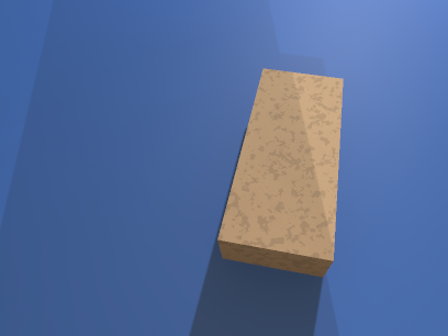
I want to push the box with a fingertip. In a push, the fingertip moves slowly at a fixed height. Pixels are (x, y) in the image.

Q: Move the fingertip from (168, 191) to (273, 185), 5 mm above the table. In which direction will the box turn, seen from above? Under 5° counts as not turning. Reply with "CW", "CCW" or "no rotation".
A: CCW
